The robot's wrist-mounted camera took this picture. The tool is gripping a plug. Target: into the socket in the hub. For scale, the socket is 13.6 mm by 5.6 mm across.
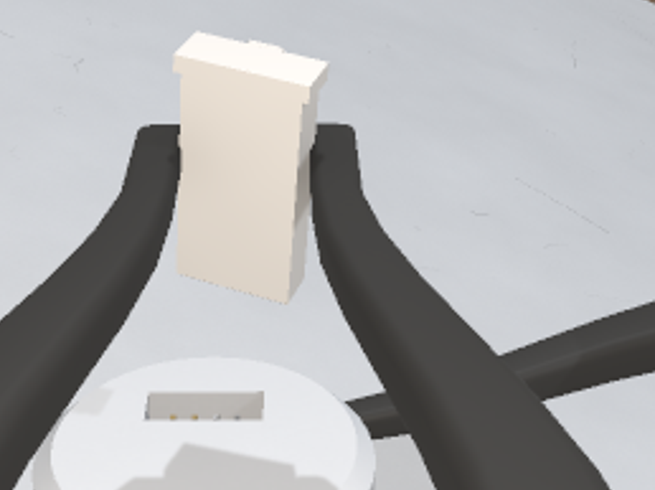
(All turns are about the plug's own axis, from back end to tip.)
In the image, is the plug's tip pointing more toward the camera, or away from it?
away
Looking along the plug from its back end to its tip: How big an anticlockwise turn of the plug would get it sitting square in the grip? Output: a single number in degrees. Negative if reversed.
21
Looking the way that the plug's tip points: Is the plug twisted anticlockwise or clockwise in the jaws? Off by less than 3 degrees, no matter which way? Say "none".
clockwise
